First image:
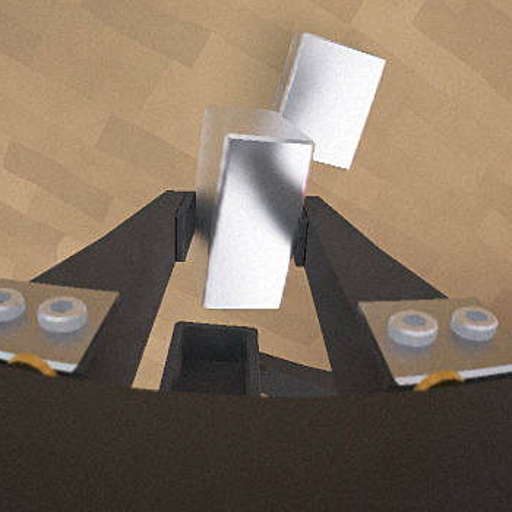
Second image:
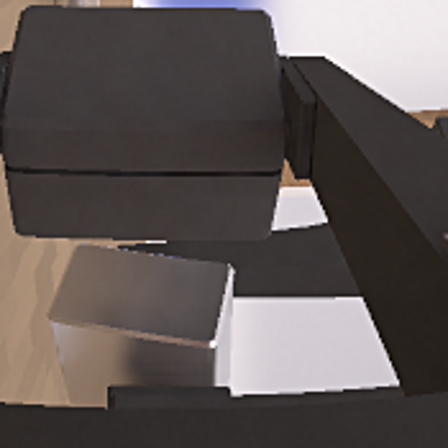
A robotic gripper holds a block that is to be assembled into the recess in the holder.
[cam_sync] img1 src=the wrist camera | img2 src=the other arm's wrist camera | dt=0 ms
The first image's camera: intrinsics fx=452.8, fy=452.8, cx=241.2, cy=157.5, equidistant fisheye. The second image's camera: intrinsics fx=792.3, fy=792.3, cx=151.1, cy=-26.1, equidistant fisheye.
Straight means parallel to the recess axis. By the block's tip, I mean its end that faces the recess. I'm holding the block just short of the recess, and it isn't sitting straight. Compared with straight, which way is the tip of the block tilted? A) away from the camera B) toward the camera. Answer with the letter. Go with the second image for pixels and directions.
A

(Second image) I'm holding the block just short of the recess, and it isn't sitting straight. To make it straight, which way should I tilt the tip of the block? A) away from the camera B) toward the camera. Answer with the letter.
B

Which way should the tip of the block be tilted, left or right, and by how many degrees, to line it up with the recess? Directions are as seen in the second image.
Right, 3.8 degrees

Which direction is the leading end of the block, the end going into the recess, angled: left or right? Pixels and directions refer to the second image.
left

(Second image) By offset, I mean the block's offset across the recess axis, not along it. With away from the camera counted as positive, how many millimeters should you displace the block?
3 mm

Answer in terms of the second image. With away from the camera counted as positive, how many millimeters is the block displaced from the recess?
-3 mm
